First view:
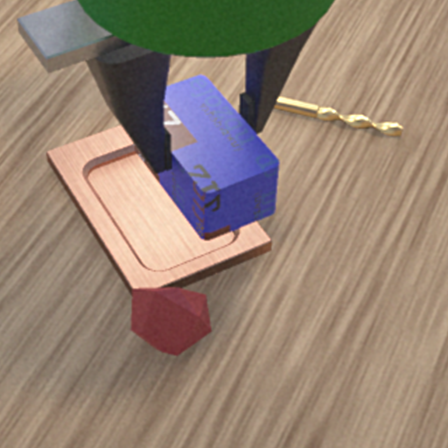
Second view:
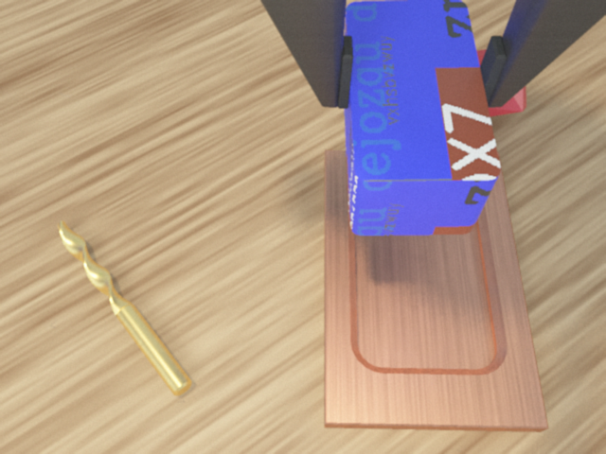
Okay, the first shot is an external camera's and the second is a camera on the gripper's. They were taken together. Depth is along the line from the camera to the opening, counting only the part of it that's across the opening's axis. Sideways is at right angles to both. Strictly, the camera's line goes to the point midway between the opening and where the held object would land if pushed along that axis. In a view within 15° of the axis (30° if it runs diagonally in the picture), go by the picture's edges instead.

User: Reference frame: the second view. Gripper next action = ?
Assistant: Shift the gripped block 14 mm right and 17 mm to the near side. Then slide it straight in.
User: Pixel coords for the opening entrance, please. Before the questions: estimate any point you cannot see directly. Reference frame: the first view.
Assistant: (159, 199)
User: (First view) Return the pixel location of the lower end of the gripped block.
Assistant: (202, 178)
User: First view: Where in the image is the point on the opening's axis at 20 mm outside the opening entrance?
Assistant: (157, 160)
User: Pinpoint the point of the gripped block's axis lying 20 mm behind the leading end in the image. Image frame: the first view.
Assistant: (203, 135)
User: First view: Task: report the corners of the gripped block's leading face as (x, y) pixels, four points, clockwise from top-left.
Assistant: (131, 146), (201, 120), (278, 212), (203, 243)
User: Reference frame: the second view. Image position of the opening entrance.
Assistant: (421, 259)
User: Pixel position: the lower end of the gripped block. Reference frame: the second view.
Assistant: (402, 144)
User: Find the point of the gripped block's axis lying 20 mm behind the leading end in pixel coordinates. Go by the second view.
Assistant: (414, 89)
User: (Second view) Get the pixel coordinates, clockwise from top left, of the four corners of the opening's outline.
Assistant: (353, 169), (473, 171), (502, 367), (358, 365)
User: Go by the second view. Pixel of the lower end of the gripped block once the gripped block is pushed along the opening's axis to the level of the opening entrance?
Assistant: (389, 197)
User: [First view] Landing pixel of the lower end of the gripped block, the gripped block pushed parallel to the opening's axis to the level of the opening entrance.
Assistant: (202, 228)
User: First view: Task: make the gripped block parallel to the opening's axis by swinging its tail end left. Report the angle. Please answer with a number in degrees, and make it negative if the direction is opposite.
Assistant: 1
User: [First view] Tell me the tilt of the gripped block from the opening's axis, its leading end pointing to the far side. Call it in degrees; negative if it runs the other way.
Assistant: 0
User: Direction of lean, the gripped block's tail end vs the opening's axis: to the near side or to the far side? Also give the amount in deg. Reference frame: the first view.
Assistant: 0 degrees
